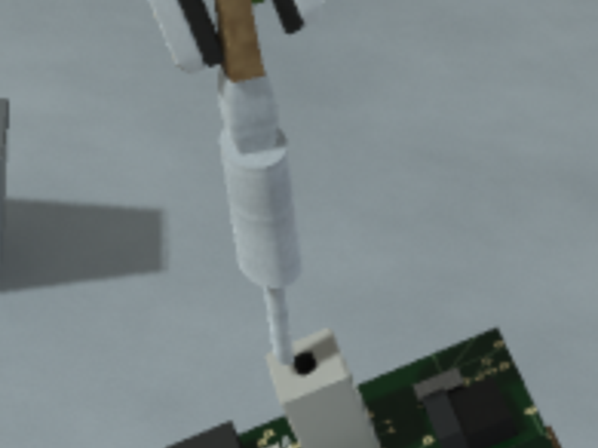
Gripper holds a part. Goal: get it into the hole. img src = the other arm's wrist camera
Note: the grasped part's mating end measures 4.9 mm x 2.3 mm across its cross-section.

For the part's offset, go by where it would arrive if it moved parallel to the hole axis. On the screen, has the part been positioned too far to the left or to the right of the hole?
It has been positioned too far to the left.

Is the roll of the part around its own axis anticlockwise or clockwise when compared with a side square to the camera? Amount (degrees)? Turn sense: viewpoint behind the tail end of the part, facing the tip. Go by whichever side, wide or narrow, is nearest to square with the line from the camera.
Unclear from this view: somewhere between 19° clockwise and 16° anticlockwise. A closer look or another angle would help.

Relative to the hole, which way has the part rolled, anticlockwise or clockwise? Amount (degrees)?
Can't tell exactly from this view: somewhere between 6° clockwise and 30° anticlockwise. A closer look or another angle would help.

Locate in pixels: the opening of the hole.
[305, 363]

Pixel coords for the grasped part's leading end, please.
[283, 356]

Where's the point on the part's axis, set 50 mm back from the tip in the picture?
[234, 15]

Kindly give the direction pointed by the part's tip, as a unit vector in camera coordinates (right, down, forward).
[0.13, 0.78, 0.62]

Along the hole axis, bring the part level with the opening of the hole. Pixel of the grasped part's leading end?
[289, 368]
